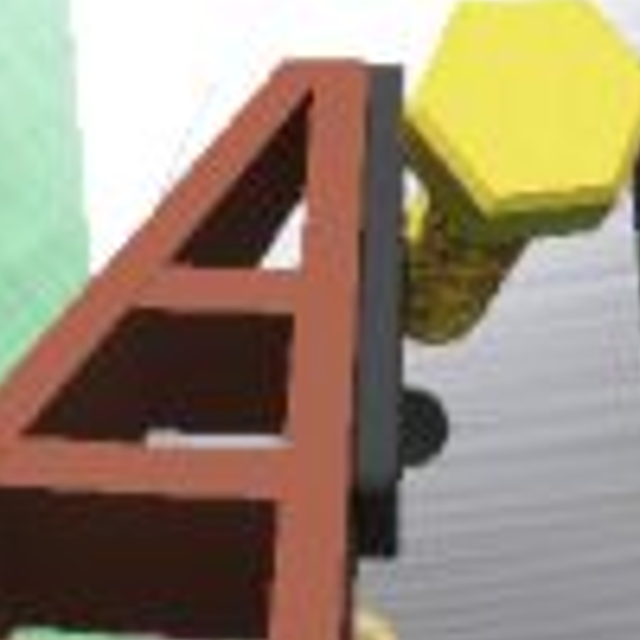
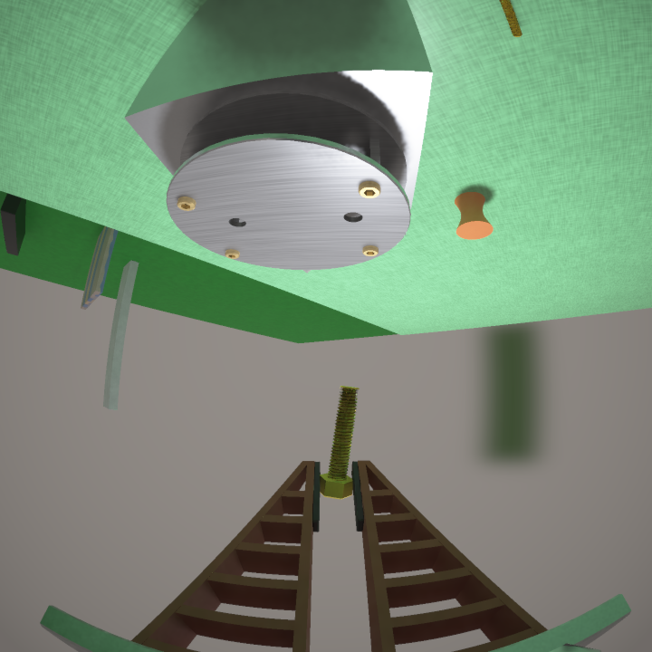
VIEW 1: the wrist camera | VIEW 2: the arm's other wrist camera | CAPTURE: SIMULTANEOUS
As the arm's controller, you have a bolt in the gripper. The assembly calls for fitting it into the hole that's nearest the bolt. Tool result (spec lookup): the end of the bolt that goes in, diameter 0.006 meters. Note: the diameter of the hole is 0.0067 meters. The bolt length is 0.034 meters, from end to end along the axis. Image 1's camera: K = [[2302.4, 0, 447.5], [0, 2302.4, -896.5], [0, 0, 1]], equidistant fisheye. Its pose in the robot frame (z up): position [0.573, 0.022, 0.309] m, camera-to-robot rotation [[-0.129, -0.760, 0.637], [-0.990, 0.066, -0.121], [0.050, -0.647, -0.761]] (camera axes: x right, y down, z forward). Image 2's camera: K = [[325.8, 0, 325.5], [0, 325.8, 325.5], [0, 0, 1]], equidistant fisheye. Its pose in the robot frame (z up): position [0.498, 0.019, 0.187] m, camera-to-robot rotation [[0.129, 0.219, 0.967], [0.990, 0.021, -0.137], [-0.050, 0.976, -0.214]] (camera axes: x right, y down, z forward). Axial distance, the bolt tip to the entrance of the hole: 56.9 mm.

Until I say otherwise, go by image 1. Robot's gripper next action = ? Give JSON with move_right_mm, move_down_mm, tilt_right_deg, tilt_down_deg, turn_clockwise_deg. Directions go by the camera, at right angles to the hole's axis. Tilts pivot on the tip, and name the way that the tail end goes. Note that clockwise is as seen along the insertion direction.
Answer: {"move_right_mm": 0.6, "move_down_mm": -0.1, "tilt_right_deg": -5, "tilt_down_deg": 4, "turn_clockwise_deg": 0}
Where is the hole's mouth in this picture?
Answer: [405, 426]
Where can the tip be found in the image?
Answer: [430, 295]
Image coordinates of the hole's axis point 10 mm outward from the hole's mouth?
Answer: [410, 409]
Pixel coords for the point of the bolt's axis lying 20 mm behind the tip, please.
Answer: [486, 192]
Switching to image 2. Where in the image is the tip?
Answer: [349, 386]
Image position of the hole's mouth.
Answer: [353, 217]
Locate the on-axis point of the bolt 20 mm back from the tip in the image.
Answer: [340, 451]
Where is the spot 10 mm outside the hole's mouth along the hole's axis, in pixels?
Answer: [352, 242]
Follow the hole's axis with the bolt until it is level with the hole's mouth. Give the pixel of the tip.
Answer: [354, 217]
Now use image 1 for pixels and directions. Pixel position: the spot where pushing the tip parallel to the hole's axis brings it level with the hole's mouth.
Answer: [398, 427]
